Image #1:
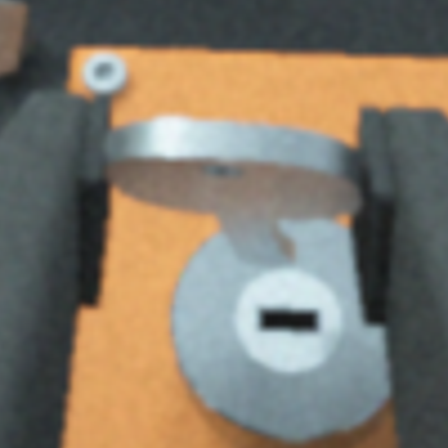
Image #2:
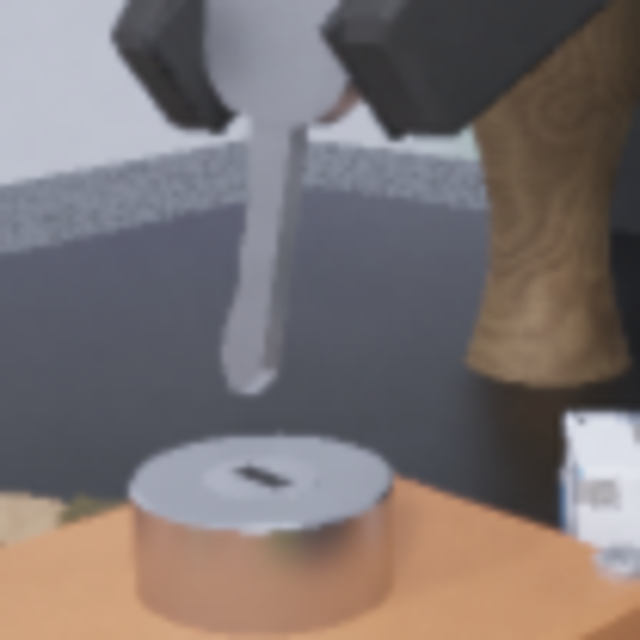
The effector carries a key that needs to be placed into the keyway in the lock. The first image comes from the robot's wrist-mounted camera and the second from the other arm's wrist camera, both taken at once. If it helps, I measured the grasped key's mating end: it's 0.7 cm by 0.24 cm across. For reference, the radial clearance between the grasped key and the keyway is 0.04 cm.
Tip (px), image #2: (244, 390)
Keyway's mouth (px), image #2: (262, 477)
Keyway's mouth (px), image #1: (288, 320)

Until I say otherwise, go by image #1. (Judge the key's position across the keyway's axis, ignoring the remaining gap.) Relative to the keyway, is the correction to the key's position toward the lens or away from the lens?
Toward the lens

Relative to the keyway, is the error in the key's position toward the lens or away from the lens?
Away from the lens
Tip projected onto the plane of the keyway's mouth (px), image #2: (247, 491)

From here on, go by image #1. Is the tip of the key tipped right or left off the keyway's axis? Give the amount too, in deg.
Right, 5°

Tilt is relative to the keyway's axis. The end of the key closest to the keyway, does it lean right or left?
It leans right.
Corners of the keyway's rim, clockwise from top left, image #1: (257, 305), (320, 310), (320, 334), (256, 330)
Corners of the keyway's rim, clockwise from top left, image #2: (228, 472), (249, 465), (296, 482), (274, 489)

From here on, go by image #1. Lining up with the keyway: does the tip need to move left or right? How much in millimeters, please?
Right, 1.9 mm
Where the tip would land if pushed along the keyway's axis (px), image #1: (272, 288)
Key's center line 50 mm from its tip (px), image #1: (222, 148)

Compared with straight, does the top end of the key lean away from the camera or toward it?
toward
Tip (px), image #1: (271, 258)
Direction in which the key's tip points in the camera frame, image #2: [-0.10, 0.96, 0.27]
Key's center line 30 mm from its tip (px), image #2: (279, 112)
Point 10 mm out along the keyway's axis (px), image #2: (259, 391)
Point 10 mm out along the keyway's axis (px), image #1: (288, 295)
